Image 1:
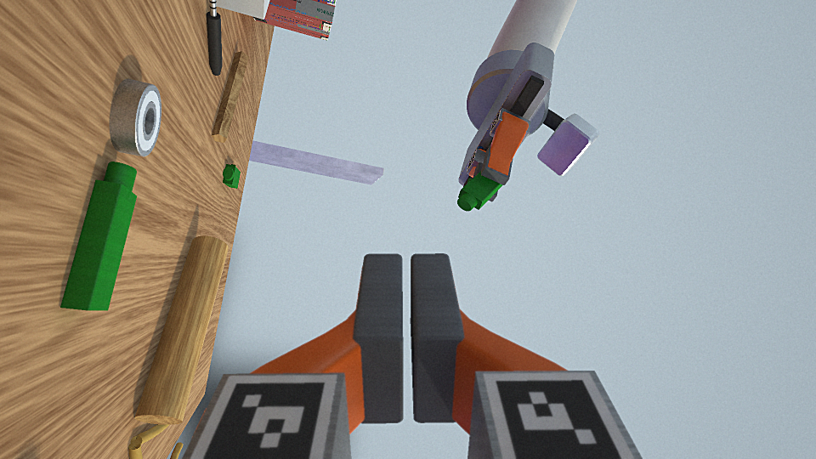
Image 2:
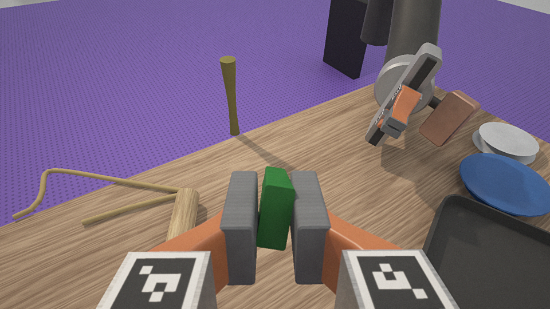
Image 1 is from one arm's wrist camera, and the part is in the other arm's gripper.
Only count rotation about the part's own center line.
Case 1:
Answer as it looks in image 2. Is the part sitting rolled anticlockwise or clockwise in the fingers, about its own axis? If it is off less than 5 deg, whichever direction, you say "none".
Clockwise
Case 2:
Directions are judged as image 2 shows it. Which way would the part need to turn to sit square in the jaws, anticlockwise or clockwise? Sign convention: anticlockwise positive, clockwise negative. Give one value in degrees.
+10
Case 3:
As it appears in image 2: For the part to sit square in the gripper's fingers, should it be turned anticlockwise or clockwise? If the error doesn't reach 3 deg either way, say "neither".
Anticlockwise
